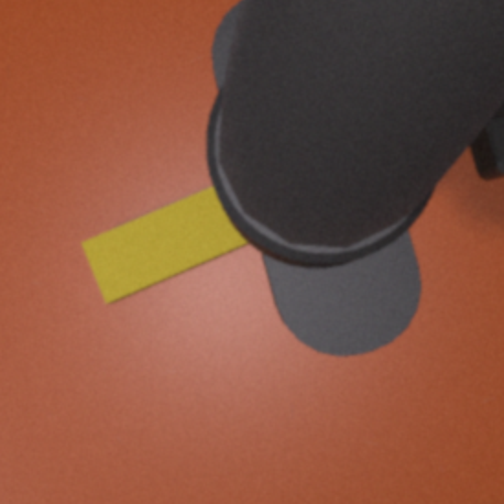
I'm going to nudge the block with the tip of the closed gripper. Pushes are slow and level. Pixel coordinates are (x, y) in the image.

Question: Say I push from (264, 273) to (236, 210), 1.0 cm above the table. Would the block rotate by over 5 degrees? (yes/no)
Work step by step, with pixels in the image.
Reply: In the image, it goes mostly up.
The center of mass is at (174, 240).
The push's line passes right of the center of mass.
Pushing up, right of the center of mass, turns it counterclockwise.
Answer: yes
